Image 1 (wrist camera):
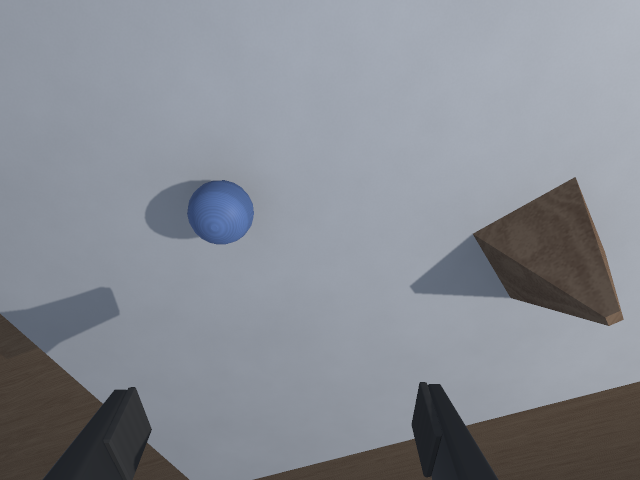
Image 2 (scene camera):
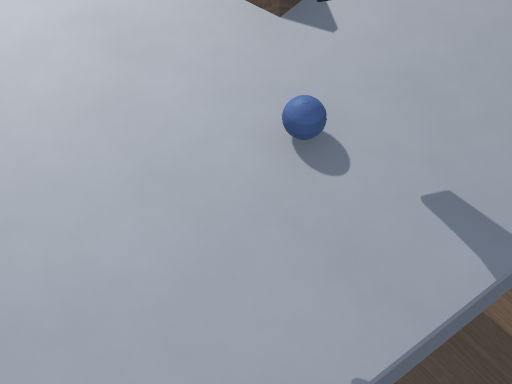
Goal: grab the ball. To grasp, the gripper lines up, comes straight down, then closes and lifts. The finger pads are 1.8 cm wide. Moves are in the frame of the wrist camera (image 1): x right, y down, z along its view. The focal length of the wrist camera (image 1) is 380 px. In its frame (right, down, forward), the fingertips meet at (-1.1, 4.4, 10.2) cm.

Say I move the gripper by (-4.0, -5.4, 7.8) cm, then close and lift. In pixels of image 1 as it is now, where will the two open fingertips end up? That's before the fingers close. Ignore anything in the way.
(135, 219) and (288, 217)

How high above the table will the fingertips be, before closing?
1.8 cm

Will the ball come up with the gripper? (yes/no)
yes

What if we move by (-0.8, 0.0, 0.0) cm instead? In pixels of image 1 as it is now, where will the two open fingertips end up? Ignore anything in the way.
(113, 408) and (383, 403)

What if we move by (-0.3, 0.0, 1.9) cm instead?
(163, 381) and (391, 377)
